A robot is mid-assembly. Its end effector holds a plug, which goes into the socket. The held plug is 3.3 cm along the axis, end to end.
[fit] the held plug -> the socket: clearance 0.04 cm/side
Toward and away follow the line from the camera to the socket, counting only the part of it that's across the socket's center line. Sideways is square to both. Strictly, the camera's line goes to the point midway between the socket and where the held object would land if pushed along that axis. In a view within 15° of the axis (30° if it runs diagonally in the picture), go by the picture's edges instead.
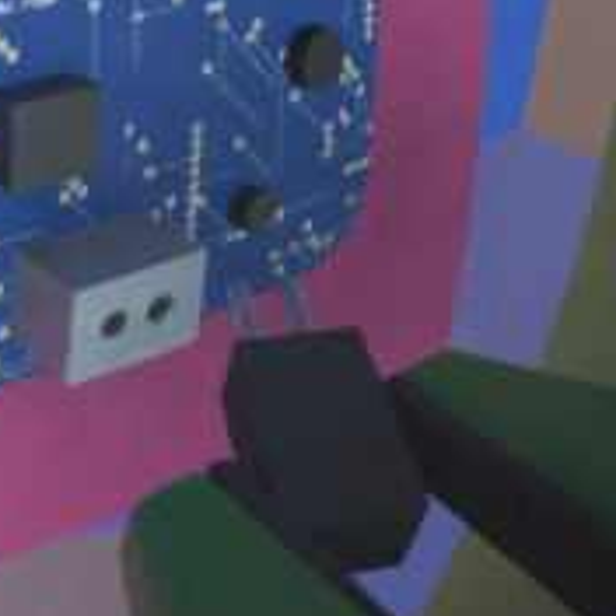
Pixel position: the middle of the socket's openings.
(138, 317)

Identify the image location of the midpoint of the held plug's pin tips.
(263, 288)

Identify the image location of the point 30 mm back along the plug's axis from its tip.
(338, 524)

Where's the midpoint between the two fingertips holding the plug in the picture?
(297, 446)

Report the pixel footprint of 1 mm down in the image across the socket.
11.2

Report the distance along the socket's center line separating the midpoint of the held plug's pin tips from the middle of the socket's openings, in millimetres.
6.5 mm

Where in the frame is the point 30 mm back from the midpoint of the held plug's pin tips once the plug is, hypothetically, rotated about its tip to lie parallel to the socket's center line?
(504, 419)

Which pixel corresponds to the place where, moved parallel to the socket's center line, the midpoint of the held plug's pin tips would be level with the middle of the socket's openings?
(221, 265)

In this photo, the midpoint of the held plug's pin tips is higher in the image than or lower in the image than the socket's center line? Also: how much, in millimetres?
higher, 8.1 mm

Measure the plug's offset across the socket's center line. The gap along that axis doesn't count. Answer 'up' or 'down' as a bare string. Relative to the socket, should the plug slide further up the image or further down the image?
down

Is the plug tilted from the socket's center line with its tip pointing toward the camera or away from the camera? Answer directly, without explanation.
away

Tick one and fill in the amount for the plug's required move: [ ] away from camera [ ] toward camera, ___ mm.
Toward camera, 5.9 mm

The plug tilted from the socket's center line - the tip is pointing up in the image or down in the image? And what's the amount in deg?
up, 23 degrees

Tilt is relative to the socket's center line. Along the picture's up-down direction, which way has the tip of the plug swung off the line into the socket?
Upward
